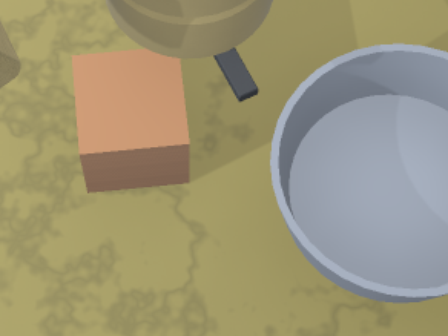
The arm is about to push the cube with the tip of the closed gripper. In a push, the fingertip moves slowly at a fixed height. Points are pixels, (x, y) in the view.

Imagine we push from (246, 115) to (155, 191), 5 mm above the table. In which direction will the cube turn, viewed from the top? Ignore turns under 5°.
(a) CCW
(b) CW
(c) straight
b
